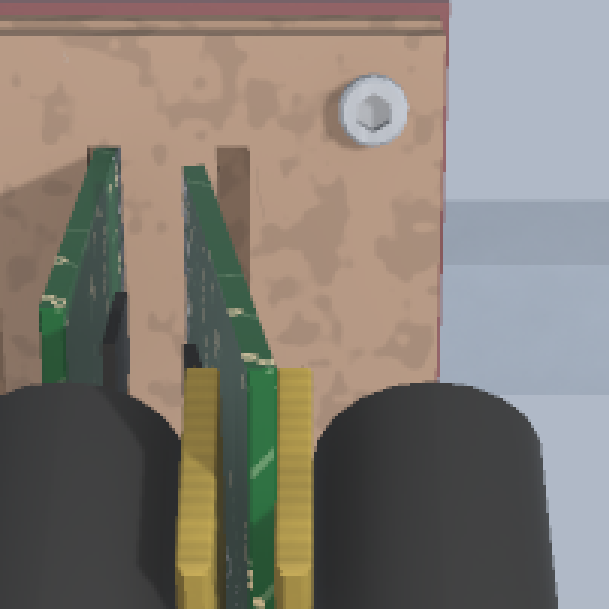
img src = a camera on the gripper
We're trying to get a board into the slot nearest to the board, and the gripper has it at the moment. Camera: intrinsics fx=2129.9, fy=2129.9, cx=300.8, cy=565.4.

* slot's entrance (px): [234, 283]
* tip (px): [196, 307]
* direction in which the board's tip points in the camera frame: [-0.13, -0.41, 0.90]
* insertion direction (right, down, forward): [0.00, -0.43, 0.90]
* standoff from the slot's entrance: 15.5 mm
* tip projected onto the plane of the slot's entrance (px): [204, 246]
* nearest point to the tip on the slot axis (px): [228, 347]
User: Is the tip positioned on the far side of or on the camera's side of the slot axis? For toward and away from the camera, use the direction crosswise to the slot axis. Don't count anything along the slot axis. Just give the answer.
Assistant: camera's side
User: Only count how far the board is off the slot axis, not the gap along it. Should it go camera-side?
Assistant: No.
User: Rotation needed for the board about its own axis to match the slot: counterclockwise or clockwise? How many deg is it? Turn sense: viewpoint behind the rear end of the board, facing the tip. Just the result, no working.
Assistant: 0 degrees
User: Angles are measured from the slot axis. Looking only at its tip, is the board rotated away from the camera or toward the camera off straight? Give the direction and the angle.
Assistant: Away from the camera, 2°
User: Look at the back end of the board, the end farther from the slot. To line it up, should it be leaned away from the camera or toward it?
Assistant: Away
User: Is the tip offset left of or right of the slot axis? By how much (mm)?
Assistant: left, 2.7 mm
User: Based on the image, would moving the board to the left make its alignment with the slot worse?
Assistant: Yes
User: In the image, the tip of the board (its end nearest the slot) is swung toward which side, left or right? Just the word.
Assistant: left
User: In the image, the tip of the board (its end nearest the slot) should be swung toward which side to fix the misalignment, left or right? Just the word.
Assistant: right
